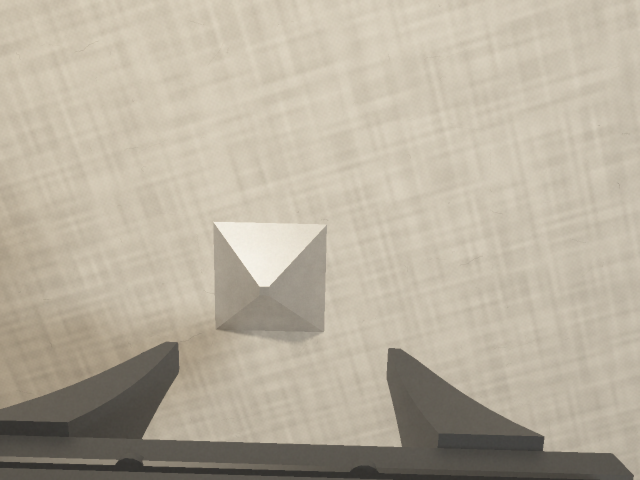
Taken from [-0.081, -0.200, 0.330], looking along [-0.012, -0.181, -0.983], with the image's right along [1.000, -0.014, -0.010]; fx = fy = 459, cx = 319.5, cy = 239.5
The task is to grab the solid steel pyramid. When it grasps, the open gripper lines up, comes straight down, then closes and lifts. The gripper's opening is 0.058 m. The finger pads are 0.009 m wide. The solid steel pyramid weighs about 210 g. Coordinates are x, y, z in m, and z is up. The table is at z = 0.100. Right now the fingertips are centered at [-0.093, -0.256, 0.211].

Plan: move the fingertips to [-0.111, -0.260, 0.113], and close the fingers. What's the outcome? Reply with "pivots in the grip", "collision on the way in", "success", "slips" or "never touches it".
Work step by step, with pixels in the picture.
Open fingertips: [204, 279] and [322, 283]
Their height above the table: 0.013 m
Way in: clear.
The fingers overlap it by 0.010 m from their tips.
They meet a corner or a slope.
That's too steep for friction to hold.
Answer: slips
